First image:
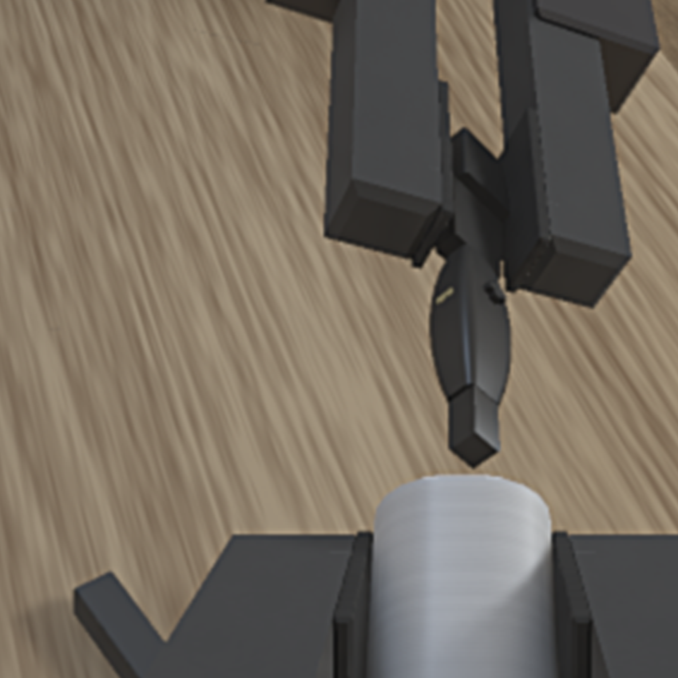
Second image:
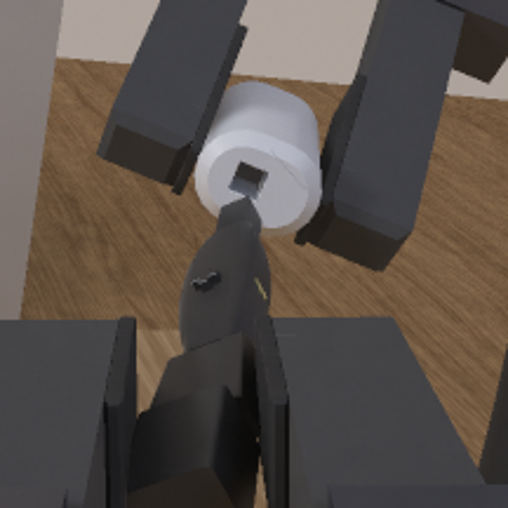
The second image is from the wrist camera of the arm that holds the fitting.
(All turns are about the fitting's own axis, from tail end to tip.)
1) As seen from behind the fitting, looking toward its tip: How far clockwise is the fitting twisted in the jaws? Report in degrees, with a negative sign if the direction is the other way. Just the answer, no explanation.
-26
